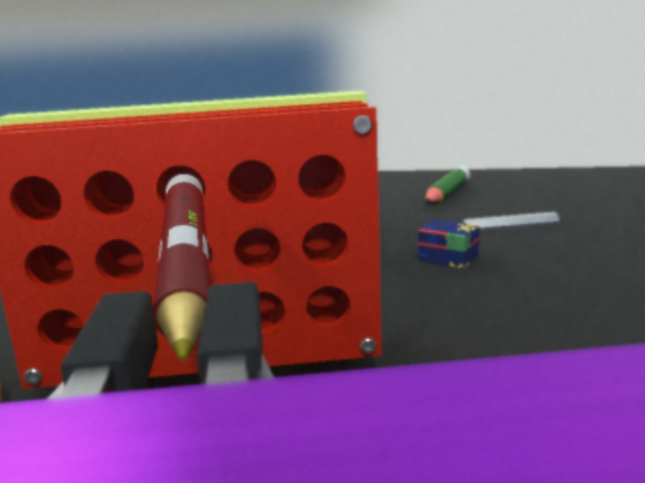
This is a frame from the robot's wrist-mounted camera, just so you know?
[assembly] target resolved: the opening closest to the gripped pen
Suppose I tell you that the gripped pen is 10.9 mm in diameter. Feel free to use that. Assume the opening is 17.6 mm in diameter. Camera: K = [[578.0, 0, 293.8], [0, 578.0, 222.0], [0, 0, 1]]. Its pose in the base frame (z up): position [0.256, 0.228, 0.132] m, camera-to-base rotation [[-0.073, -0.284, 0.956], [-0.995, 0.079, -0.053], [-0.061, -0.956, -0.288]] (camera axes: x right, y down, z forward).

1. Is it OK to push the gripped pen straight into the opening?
No. Tilt the gripped pen's tail end 6° left and 4° up in the image, pivoting on its leading end. Move the gripped pen 5 mm left and 7 mm down in the image. Then slide it straight in.
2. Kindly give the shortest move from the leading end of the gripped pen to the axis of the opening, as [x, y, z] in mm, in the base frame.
[0.0, 5.3, -6.3]
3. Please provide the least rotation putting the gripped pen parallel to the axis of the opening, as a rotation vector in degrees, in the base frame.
[0, 4, -6]
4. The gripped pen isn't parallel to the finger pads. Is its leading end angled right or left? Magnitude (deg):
Left, 6°
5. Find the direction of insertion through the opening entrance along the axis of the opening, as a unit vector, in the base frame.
[1.00, 0.00, 0.00]
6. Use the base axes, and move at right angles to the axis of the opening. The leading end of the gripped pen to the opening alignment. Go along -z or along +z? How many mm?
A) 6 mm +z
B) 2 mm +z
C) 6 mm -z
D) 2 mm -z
C
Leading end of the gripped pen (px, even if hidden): [184, 190]
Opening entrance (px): [180, 189]
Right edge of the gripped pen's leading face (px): [199, 189]
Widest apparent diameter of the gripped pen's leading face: 29 px
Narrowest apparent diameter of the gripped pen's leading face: 27 px
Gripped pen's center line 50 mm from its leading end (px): [183, 254]
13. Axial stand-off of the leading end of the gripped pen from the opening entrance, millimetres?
Can't tell exactly when looking along the axis: about 15 to 37 mm. A look from the side would settle it.
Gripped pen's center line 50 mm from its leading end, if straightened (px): [160, 242]
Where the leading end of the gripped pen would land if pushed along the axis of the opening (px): [193, 170]
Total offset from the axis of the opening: 8 mm
